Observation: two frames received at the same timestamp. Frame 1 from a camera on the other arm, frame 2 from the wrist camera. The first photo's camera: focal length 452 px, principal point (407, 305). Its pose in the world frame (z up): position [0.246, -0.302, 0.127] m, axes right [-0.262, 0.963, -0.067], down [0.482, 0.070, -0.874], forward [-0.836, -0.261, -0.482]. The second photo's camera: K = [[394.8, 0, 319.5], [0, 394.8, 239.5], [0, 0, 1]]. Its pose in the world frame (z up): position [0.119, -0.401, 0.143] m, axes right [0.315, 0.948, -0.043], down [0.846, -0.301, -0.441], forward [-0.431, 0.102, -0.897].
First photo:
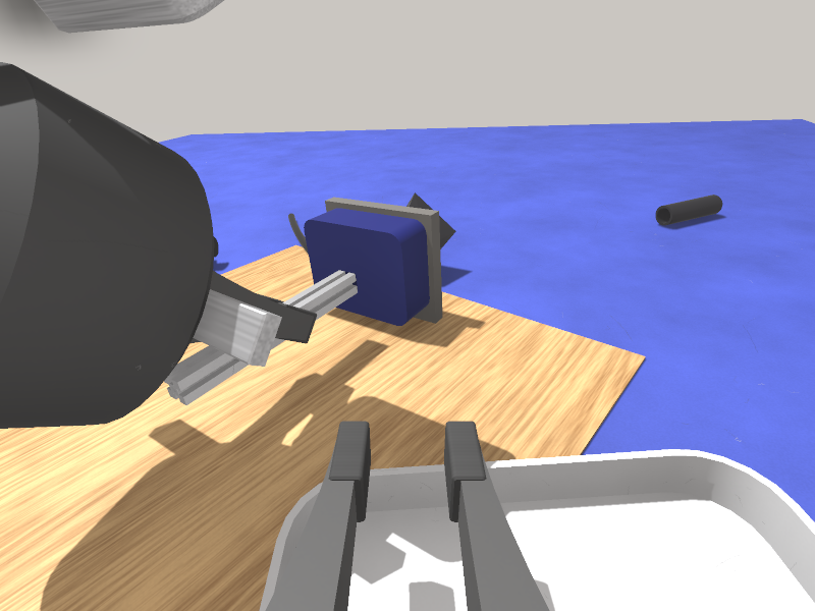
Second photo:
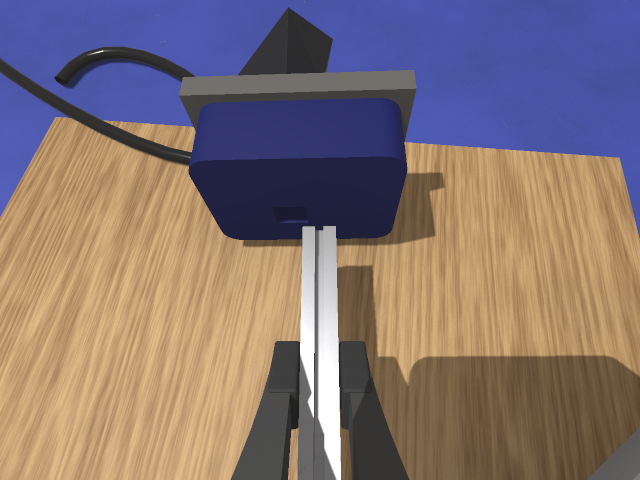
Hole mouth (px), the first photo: (348, 281)
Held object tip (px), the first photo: (348, 281)
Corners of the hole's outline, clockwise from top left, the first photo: (339, 269), (355, 273), (358, 292), (342, 288)
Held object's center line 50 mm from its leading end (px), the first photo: (268, 330)
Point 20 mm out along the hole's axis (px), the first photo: (322, 297)
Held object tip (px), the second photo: (320, 233)
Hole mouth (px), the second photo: (290, 215)
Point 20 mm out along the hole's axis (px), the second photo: (288, 269)
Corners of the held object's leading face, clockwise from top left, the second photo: (302, 226), (336, 226), (336, 240), (305, 241)
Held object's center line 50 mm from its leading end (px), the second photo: (320, 407)
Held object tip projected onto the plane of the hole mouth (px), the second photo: (320, 203)
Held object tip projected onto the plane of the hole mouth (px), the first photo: (362, 272)

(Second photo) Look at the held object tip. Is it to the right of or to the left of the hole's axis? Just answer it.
Right

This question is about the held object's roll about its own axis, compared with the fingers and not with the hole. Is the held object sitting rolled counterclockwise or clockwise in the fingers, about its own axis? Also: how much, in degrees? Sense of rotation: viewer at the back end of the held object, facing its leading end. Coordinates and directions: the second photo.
Counterclockwise, 2.5°

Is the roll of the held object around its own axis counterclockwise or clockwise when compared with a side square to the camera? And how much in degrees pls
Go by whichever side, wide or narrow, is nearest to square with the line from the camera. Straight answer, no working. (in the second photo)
Counterclockwise, 2.5°

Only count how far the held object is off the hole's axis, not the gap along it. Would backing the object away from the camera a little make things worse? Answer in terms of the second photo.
No

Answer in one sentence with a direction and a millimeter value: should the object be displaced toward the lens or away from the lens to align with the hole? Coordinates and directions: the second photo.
It should be displaced 8.0 mm away from the lens.

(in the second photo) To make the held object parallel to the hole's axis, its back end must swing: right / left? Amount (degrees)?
Left, 0.4°

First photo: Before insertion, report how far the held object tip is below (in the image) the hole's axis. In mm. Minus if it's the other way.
-0.1

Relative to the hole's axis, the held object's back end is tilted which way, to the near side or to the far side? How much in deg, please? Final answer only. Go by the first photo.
Near side, 0.2°

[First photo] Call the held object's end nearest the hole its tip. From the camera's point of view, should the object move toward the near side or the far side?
Toward the far side.

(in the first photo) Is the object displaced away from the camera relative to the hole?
No
